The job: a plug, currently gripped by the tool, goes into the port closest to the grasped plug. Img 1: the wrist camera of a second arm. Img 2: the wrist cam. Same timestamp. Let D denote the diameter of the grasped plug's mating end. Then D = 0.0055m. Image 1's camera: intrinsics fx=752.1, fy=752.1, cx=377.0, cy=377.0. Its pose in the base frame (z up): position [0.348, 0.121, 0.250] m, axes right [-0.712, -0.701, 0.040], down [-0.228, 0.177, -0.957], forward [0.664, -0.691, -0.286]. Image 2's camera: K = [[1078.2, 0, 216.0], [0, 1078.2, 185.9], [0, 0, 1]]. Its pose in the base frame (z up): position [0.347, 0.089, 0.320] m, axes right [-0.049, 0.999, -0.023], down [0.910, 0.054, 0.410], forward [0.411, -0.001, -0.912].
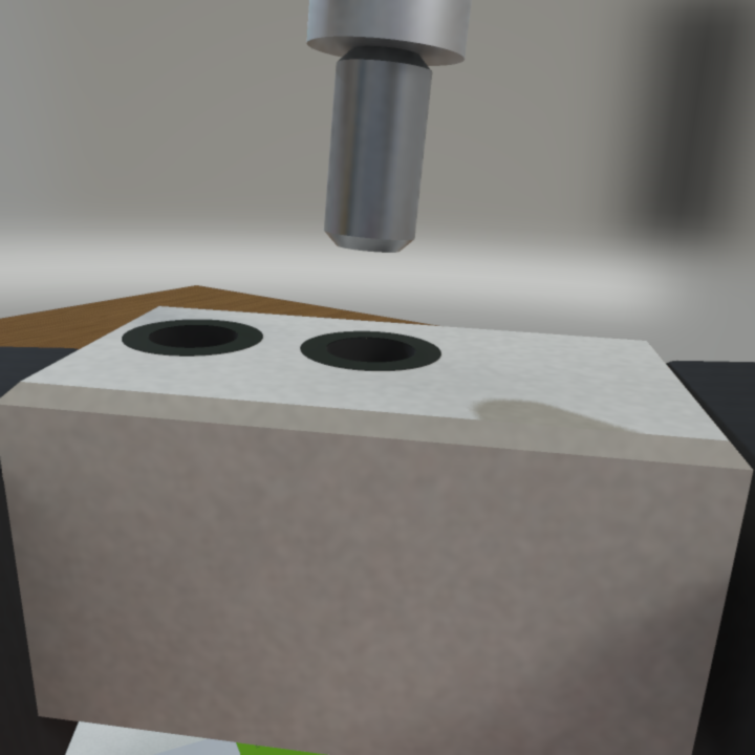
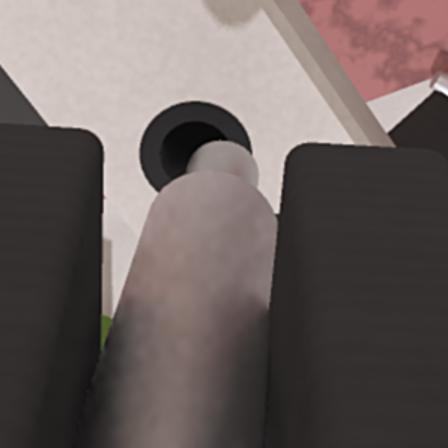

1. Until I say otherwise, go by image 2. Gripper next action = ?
Swing the plug's rear end 4° right, pivoting on its leading end. Move the plug 2.3 mm left and 1.6 mm away from the camera. Then slide it straight in.

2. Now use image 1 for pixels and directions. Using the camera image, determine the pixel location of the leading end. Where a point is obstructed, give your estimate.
[368, 248]

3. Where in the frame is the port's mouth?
[370, 349]

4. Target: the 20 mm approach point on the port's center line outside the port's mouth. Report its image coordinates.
[384, 20]

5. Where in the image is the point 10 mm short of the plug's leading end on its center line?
[384, 71]

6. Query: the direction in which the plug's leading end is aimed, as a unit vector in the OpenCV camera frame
[-0.09, 0.96, 0.26]

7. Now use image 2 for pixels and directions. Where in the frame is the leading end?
[223, 170]

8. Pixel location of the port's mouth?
[195, 154]

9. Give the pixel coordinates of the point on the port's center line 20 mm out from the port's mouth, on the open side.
[189, 265]

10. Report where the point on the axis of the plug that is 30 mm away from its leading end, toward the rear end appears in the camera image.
[180, 392]

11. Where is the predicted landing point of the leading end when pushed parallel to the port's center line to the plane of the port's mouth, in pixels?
[223, 138]

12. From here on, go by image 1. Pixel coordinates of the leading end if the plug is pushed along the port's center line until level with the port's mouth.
[363, 361]

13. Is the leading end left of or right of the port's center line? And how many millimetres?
Left, 0.4 mm

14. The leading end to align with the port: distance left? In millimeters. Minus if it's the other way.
-0.4

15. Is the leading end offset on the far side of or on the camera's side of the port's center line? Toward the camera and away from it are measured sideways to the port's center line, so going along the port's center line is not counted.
Camera's side

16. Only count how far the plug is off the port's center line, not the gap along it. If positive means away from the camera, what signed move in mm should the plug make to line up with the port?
+2.7 mm
